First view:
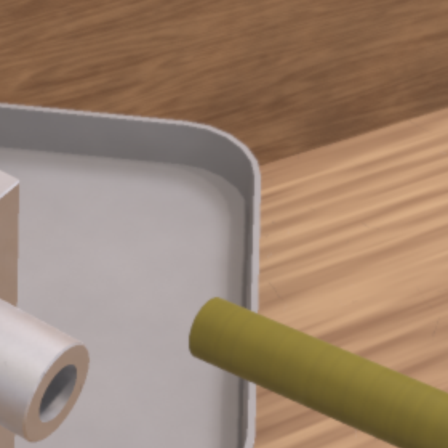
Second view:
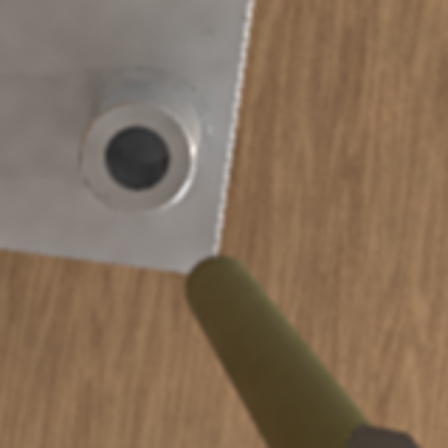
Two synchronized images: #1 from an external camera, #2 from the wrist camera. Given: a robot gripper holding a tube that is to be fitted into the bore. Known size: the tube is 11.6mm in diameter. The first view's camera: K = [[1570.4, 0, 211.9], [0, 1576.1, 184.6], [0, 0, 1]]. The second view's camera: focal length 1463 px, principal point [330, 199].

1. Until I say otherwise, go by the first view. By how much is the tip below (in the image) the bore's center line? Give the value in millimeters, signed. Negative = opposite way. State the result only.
-23.1

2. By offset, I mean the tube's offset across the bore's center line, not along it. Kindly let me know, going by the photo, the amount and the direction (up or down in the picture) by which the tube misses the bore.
Up, 23.1 mm

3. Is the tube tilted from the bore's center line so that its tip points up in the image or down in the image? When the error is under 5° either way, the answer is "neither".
neither

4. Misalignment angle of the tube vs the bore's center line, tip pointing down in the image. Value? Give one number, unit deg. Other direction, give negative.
3

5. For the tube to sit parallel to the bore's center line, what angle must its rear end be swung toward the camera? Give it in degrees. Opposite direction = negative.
-10

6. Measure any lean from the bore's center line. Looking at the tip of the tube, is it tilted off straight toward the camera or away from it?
Away
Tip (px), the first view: [207, 327]
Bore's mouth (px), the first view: [58, 393]
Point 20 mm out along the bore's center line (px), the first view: [148, 443]
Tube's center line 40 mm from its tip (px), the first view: [401, 411]
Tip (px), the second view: [218, 288]
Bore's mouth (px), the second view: [137, 158]
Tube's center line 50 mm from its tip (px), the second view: [274, 372]
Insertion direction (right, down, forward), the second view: [-0.05, -0.21, 0.98]
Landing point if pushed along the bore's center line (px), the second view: [221, 256]
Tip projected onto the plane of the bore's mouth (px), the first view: [112, 278]
